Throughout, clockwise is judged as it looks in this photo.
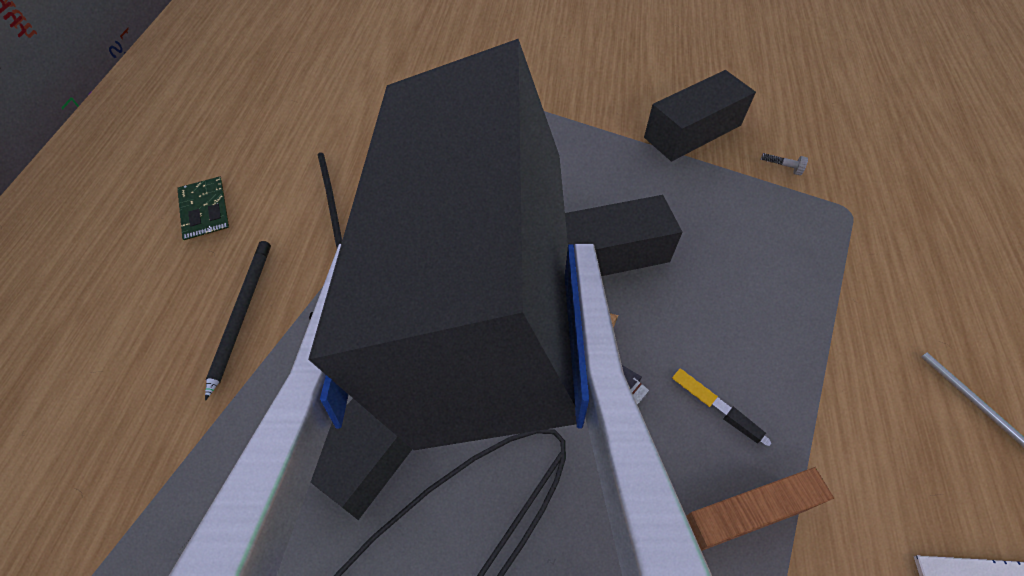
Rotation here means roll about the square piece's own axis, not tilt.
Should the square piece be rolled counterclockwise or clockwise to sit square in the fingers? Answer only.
Clockwise
